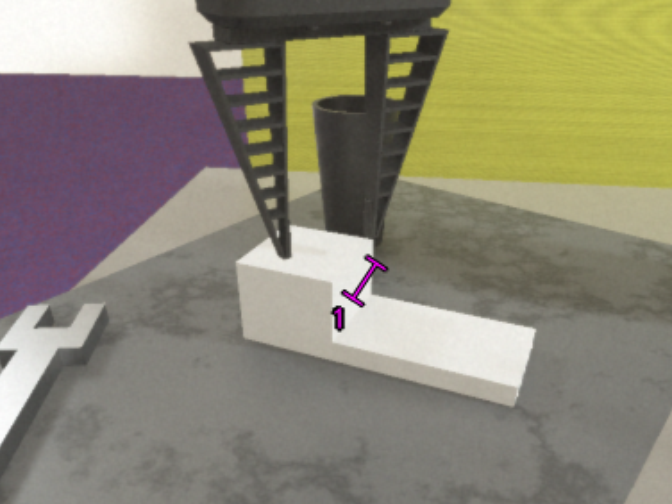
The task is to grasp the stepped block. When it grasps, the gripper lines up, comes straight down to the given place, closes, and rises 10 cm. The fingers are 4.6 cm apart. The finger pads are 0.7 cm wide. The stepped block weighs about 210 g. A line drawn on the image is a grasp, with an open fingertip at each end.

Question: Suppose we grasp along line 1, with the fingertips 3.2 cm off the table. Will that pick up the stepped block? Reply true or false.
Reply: false
